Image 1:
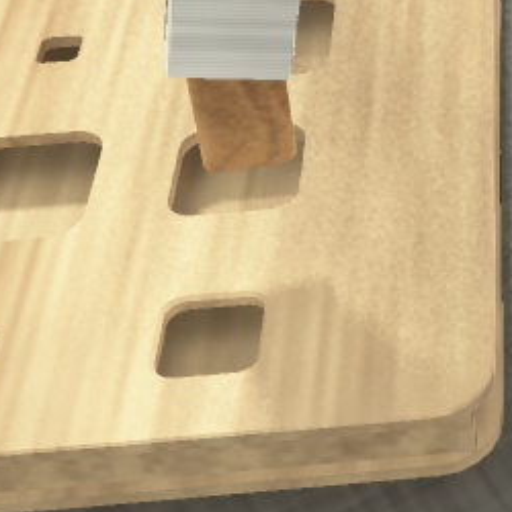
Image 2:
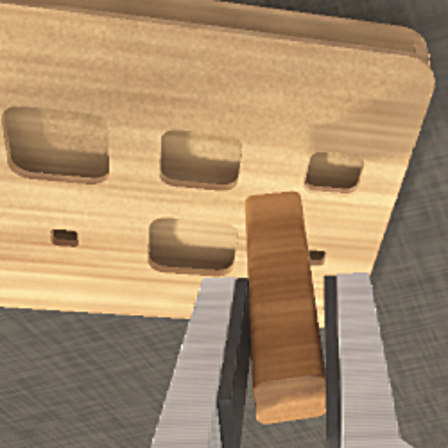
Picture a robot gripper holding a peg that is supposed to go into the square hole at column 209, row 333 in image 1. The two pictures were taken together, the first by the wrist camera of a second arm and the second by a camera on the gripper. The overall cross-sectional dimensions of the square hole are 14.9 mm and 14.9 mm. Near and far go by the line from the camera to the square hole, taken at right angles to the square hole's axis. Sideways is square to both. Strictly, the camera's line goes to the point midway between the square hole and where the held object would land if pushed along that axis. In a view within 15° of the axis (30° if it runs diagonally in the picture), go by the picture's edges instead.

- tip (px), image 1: [247, 136]
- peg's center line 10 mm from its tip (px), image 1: [239, 87]
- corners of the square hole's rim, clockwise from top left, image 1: [165, 300], [265, 291], [254, 368], [149, 377]
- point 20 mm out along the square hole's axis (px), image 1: [177, 236]
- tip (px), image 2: [274, 212]
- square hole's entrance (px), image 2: [334, 175]
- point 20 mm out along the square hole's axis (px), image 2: [337, 232]
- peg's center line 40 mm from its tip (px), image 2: [287, 361]
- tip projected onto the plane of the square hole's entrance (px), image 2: [276, 146]
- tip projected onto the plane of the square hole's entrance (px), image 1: [277, 247]

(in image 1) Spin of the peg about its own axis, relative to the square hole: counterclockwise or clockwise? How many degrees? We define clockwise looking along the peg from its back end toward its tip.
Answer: counterclockwise, 11°

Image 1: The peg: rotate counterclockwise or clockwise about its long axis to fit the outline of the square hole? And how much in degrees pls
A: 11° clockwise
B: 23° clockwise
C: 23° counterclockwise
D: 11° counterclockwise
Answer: A

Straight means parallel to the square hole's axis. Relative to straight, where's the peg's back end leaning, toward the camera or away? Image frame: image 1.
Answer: It's leaning toward the camera.

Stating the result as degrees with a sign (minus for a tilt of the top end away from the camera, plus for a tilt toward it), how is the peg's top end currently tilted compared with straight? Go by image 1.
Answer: +6°

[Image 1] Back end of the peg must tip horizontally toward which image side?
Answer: Left

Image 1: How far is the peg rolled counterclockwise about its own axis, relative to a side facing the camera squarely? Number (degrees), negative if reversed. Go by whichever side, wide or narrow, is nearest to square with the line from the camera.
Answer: -2

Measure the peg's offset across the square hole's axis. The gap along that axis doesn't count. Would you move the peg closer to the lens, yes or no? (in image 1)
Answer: Yes

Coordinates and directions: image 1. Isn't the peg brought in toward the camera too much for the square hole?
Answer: No

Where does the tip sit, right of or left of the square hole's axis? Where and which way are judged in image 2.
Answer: left

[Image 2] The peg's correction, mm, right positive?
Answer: 15.3 mm
